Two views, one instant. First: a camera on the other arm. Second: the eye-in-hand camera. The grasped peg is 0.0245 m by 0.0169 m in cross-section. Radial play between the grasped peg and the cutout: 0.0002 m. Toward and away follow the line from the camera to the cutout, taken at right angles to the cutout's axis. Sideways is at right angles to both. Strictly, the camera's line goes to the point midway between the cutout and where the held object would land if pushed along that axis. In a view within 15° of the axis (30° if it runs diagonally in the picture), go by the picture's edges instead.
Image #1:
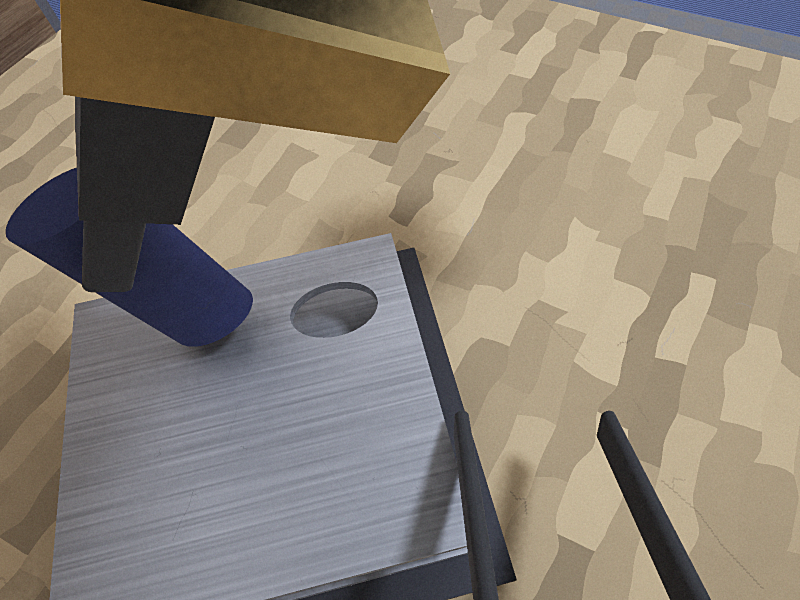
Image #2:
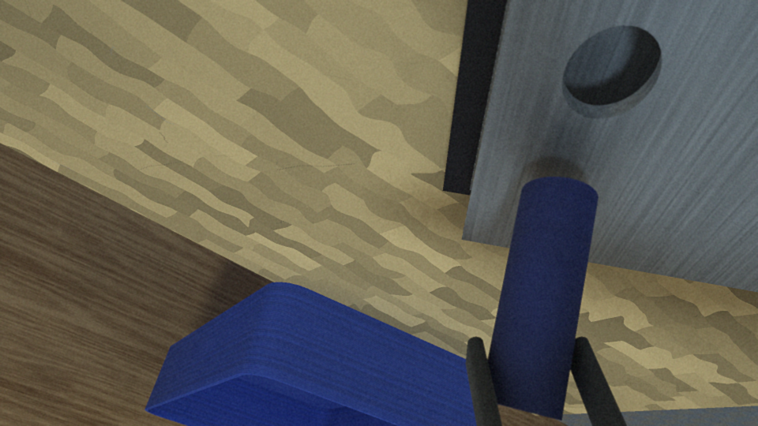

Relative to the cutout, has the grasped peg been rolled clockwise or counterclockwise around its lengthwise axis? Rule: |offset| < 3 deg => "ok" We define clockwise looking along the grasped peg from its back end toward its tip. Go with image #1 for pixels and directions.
ok
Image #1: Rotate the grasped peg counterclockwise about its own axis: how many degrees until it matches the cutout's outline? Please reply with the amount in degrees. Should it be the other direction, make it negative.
0
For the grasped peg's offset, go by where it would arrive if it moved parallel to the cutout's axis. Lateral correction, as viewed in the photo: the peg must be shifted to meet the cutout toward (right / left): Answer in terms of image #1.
Right
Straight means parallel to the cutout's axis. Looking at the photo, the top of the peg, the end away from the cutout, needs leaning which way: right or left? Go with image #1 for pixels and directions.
right
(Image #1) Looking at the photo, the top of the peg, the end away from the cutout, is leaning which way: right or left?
left
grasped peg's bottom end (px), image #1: [212, 314]
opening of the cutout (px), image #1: [334, 309]
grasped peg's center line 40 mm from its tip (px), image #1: [92, 228]
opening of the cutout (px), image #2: [609, 76]
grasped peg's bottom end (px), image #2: [558, 196]
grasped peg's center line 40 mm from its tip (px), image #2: [526, 369]
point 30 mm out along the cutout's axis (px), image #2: [606, 204]
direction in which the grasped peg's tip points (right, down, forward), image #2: [0.24, -0.94, 0.26]
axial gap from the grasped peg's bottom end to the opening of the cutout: 7.9 mm
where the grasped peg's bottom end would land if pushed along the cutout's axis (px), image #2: [560, 168]
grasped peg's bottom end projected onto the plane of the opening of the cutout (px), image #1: [222, 328]
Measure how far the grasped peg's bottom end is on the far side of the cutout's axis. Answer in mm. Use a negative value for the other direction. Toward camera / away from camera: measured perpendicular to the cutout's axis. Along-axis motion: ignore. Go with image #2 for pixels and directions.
30.0
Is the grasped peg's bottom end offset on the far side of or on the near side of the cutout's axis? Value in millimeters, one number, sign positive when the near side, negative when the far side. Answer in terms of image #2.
-30.0
